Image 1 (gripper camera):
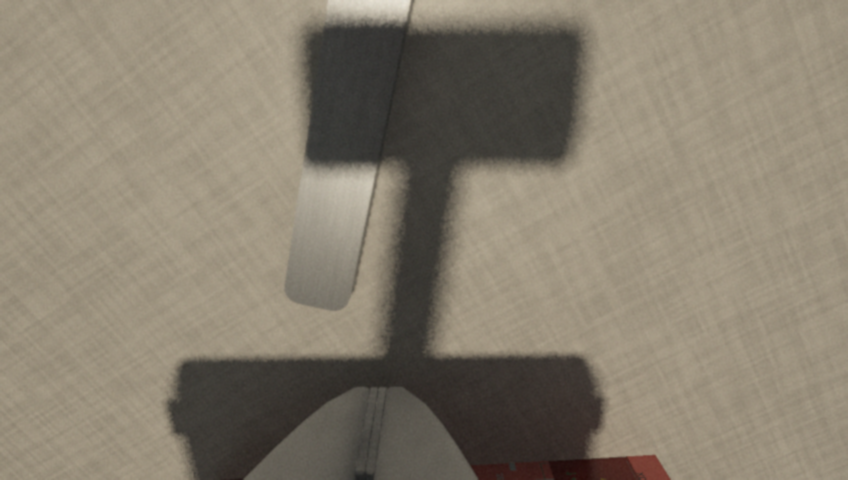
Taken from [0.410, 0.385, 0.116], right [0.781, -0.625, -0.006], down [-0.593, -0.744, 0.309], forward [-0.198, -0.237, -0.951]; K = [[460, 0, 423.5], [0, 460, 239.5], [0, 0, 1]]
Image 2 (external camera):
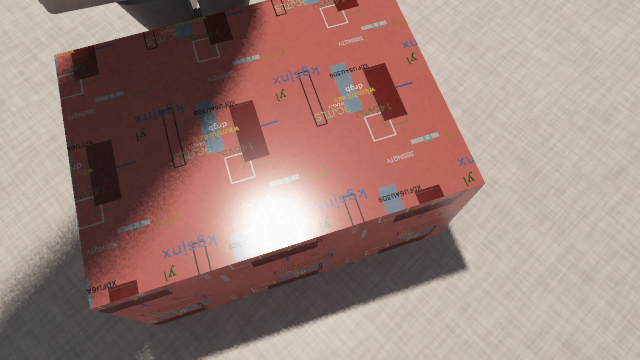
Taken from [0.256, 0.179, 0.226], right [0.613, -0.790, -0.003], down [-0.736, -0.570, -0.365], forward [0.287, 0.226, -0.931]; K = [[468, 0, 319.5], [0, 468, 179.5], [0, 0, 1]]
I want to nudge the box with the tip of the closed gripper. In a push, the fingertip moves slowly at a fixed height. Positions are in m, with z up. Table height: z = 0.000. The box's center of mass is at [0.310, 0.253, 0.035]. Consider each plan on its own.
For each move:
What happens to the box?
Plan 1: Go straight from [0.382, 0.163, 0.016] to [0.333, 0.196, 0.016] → It slides, and turns clockwise by about 15° (seen from above).
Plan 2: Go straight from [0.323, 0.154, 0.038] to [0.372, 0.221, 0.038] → It slides, and turns counterclockwise by about 35° (seen from above).
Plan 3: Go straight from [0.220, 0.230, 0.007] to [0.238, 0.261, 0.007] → It slides, and turns clockwise by about 15° (seen from above).
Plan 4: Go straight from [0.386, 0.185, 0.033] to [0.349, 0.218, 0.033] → It slides along with almost no turn.
